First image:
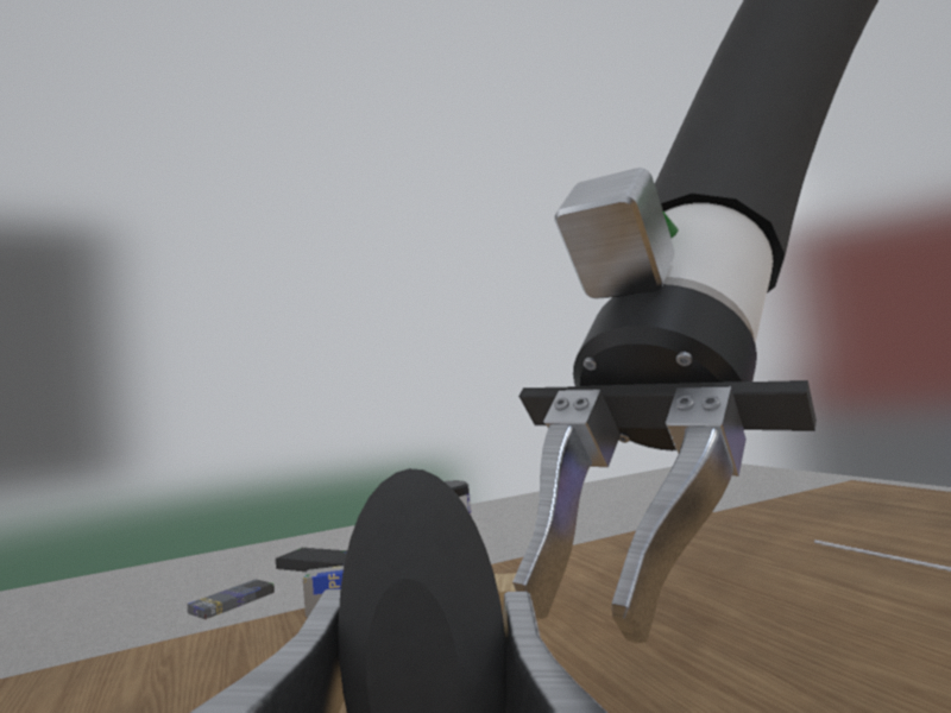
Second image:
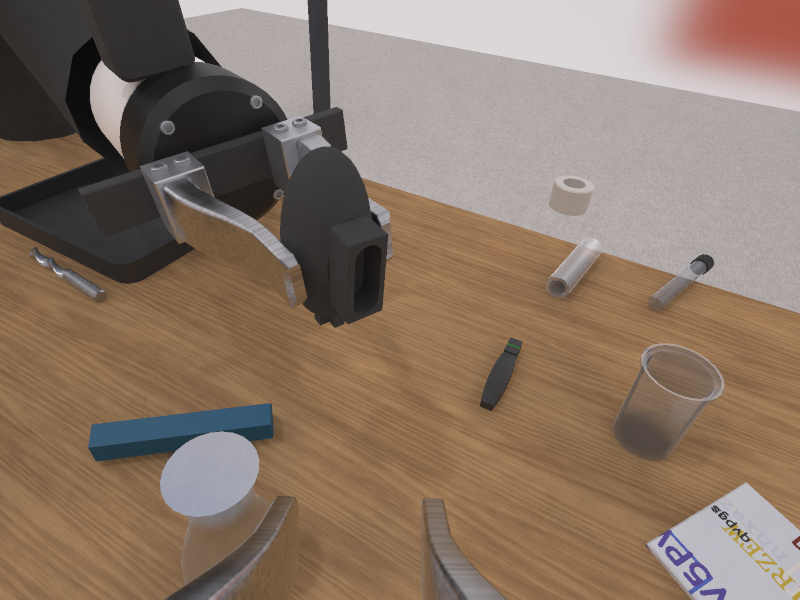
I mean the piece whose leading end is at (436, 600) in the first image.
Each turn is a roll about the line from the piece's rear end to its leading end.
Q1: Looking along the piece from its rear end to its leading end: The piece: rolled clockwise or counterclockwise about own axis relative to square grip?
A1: Counterclockwise
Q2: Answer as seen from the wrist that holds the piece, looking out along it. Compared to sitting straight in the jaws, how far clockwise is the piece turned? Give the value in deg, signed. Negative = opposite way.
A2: -6
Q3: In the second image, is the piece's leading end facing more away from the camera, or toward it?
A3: Toward
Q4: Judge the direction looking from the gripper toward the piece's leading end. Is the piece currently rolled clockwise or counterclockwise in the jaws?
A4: Counterclockwise
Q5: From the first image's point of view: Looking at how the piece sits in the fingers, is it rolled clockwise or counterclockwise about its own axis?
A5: Counterclockwise
